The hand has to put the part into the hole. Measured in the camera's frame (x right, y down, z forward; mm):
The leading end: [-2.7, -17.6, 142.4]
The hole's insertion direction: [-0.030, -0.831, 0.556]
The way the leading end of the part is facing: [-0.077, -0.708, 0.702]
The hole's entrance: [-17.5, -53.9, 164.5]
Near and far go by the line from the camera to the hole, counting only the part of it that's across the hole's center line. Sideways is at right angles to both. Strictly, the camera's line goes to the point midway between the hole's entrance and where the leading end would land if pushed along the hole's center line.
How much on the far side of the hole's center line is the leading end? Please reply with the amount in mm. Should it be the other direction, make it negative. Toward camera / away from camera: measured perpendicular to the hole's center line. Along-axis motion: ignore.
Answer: 1
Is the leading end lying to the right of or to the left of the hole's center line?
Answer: right
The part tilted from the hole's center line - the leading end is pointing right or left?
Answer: left
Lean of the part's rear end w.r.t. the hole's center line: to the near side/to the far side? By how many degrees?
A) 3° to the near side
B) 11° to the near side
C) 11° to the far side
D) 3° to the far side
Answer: B
